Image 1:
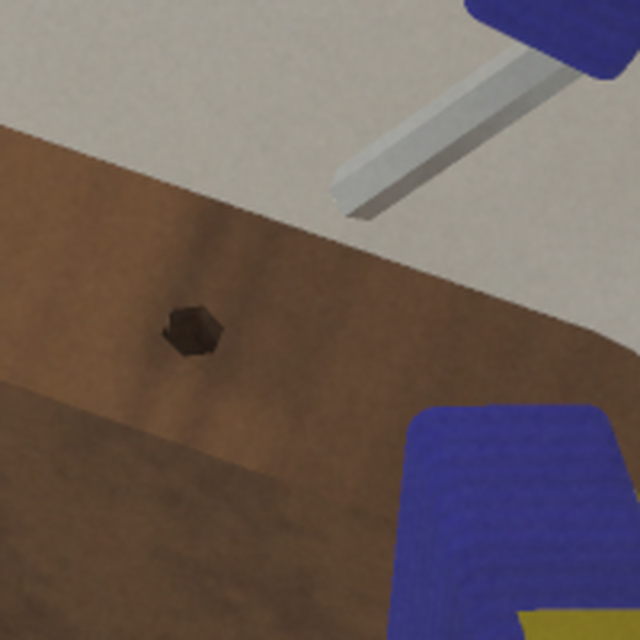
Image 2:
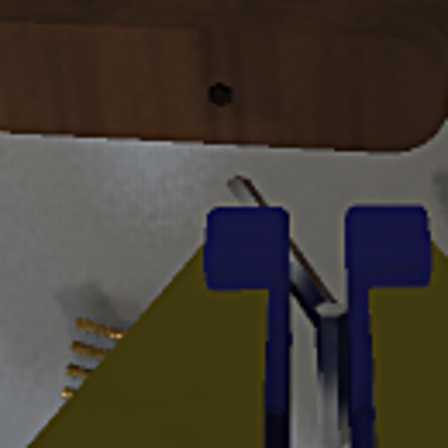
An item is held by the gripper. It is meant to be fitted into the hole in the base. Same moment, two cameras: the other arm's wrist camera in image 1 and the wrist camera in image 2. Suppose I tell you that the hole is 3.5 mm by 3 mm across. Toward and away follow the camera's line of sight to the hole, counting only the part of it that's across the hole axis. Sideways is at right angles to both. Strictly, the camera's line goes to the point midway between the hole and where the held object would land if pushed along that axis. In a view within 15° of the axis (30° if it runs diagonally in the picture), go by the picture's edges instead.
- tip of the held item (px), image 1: (351, 196)
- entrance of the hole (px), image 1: (193, 331)
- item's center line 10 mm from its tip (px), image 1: (477, 108)
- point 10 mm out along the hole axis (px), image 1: (216, 235)
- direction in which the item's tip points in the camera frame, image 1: [-0.48, 0.35, 0.81]
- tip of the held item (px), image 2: (237, 187)
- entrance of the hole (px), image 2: (220, 94)
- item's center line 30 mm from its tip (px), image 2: (314, 298)
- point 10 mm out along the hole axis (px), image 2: (201, 134)
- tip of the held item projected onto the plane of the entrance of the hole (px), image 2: (271, 105)
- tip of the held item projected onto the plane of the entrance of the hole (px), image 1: (295, 386)
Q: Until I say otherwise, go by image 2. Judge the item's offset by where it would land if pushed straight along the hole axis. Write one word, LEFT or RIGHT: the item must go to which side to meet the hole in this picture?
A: LEFT
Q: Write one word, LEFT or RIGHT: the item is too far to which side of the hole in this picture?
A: RIGHT
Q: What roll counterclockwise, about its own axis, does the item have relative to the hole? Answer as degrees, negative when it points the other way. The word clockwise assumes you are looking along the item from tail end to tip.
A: -2
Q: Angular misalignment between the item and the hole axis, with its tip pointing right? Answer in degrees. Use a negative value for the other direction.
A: -21
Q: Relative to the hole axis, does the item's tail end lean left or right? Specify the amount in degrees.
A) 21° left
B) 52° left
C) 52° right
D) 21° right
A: D
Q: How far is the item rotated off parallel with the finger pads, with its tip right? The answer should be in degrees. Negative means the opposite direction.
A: -16
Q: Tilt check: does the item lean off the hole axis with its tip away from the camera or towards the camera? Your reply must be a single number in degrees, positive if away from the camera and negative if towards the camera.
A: +20
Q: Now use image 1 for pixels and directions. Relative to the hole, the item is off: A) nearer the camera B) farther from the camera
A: A
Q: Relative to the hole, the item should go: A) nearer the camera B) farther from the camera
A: B
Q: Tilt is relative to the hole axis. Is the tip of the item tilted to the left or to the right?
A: The tip is tilted to the left.
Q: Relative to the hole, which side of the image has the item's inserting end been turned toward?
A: Left
